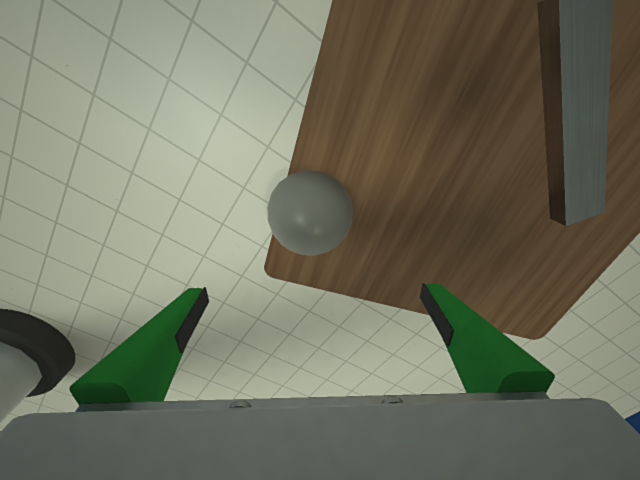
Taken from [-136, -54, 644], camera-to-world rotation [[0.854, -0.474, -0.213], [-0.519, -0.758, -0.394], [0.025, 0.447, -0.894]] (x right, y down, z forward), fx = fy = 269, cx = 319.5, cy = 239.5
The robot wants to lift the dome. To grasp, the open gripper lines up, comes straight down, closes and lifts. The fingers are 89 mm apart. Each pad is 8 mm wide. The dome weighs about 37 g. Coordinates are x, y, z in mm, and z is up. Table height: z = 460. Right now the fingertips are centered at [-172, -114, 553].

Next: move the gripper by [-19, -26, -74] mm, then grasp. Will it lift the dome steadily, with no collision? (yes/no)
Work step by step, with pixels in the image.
Open fingertips: [248, 265] and [372, 263]
Their height above the table: 19 mm
Way in: clear.
Between the pads: nothing. They close 4 mm to the side of it.
Answer: no
